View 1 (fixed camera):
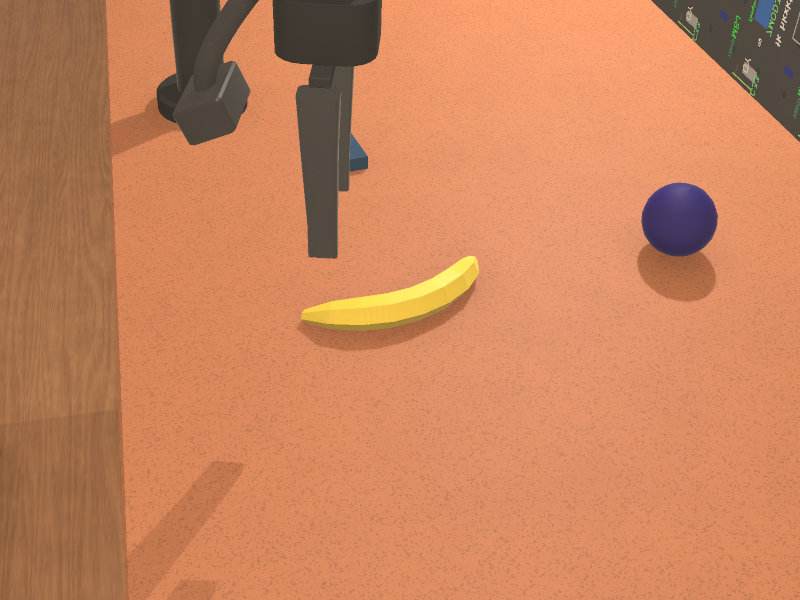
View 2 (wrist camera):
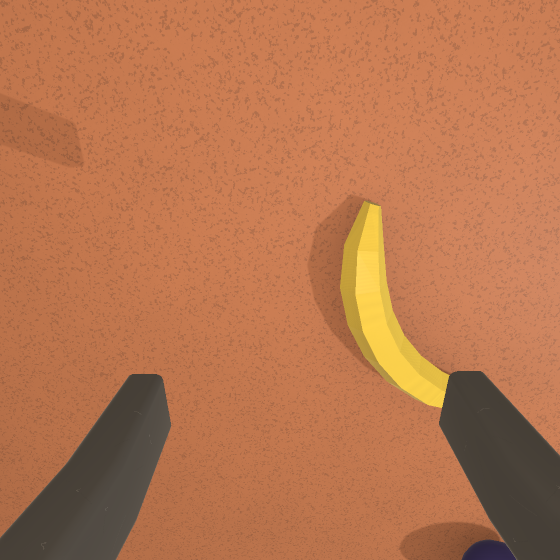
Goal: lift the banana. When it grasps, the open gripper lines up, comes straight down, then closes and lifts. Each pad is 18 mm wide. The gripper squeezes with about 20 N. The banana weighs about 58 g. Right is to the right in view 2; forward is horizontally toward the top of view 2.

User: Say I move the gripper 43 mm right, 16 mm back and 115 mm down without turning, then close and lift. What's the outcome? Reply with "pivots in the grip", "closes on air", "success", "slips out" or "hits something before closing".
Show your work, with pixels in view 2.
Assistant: Open fingertips: (306, 279) and (430, 278)
Their height above the table: 8 mm
Way in: clear.
The fingers overlap it by 15 mm from their tips.
Width at the pads: 27 mm
Once gripped, the pads press on it about 5° from head-on.
Weight: about 58 g
Center of mass: (396, 338), 44 mm horizontally from the middle of where it's gripped
The pads can hold that.
Answer: success

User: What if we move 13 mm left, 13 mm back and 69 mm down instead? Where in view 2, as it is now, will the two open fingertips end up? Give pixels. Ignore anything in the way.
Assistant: (187, 314) and (344, 312)

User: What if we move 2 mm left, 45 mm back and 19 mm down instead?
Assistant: (193, 462) and (392, 461)

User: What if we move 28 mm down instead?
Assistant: (192, 342) and (408, 340)

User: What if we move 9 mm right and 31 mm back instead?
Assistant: (213, 486) and (456, 485)

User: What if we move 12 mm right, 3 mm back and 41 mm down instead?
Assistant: (235, 329) and (428, 327)

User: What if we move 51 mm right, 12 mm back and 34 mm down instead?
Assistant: (342, 361) and (541, 359)

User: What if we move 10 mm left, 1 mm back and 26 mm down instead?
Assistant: (161, 347) and (379, 345)
